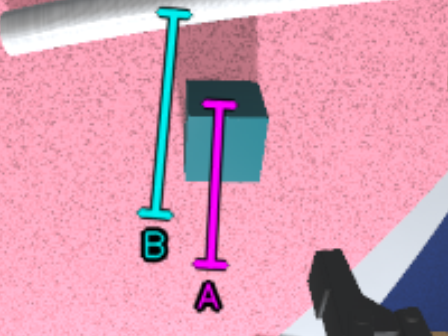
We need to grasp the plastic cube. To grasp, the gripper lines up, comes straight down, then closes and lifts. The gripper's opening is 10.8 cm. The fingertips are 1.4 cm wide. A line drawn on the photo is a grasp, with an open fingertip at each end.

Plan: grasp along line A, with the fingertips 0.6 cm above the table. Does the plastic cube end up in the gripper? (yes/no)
no
